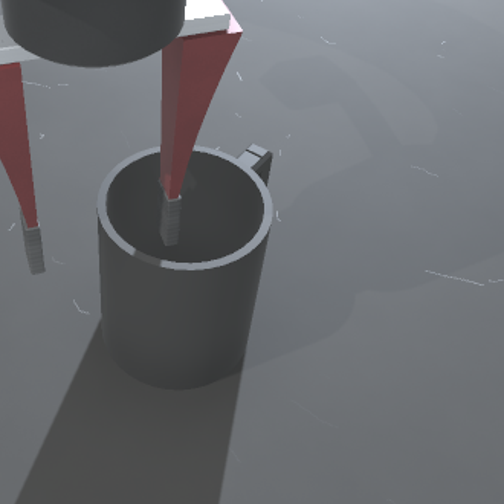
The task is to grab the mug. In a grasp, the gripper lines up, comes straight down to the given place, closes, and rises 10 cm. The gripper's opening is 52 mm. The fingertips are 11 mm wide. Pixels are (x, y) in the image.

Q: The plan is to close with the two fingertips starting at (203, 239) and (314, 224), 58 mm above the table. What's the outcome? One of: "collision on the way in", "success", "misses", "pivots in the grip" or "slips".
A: success
